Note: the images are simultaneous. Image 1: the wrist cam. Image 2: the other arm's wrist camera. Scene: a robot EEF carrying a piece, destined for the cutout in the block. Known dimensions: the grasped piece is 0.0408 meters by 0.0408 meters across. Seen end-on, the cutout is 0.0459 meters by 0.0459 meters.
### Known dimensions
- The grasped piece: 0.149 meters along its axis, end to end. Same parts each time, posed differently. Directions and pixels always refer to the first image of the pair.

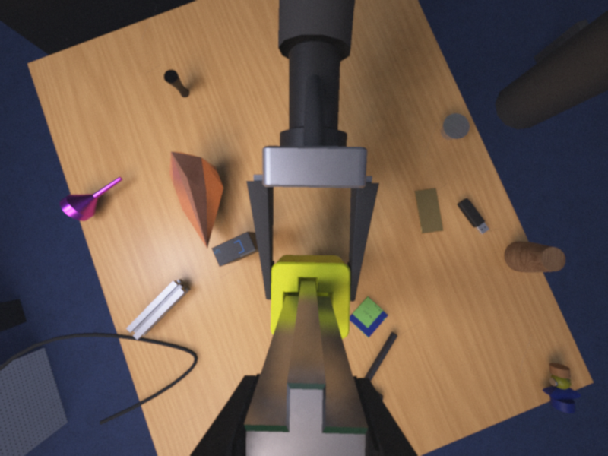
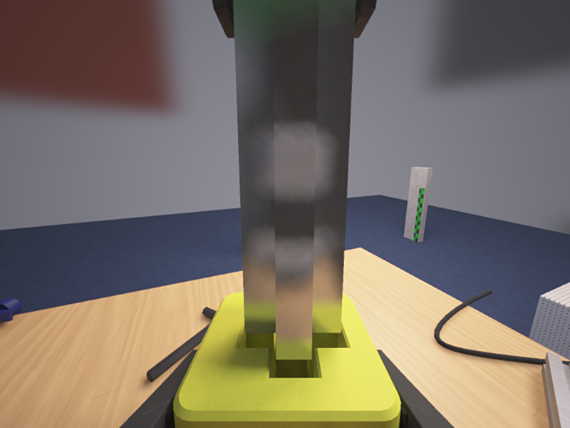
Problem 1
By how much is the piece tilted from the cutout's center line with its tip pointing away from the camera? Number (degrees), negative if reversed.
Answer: 0.0

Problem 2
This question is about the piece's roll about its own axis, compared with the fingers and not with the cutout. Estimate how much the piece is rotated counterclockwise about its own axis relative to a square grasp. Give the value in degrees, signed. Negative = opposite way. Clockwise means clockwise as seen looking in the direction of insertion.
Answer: 0.0

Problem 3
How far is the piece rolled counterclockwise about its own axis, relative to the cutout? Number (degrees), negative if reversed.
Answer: 0.0

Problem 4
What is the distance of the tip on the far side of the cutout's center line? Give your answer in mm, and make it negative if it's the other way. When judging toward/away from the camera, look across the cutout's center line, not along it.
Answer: 0

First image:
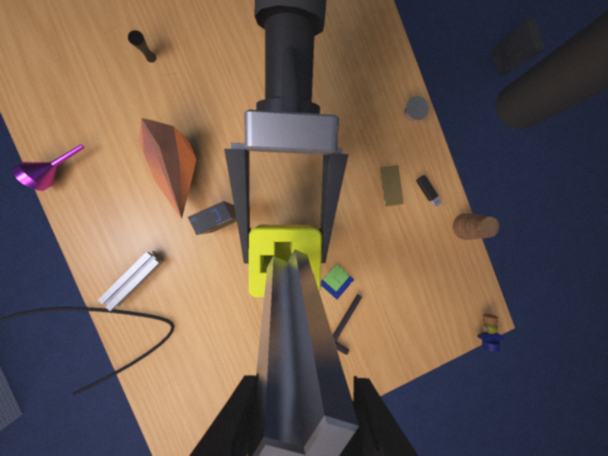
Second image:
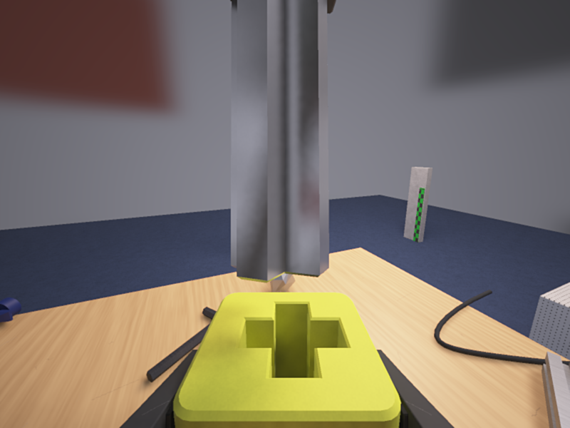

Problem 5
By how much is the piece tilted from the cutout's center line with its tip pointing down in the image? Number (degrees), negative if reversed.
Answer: -11.3

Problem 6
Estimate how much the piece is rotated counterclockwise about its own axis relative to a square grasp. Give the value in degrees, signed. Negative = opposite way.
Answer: -27.0

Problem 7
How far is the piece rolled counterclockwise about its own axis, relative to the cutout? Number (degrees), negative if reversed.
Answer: -25.4

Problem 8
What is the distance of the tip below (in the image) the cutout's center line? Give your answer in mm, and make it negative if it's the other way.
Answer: -1

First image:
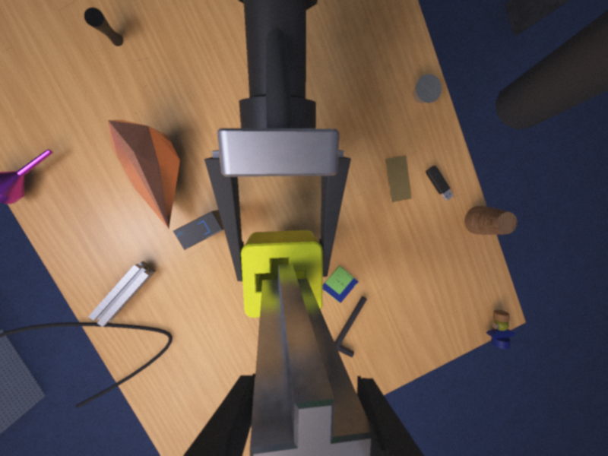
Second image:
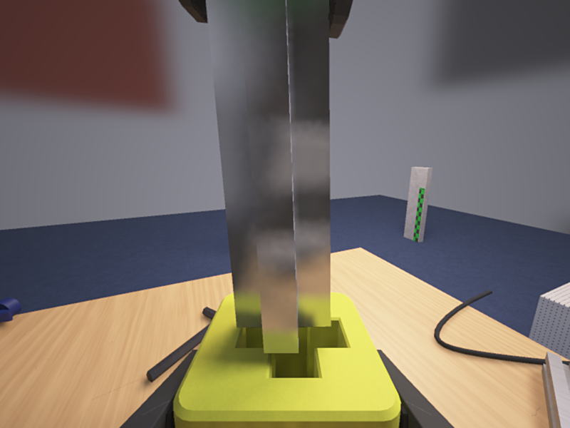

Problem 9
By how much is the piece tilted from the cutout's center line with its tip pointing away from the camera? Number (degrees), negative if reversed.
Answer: 1.2

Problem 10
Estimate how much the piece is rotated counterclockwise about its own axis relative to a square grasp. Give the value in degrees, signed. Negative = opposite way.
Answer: -0.4

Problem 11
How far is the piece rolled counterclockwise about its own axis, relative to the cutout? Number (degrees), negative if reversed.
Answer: -2.2

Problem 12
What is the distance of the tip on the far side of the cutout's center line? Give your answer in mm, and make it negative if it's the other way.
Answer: 2
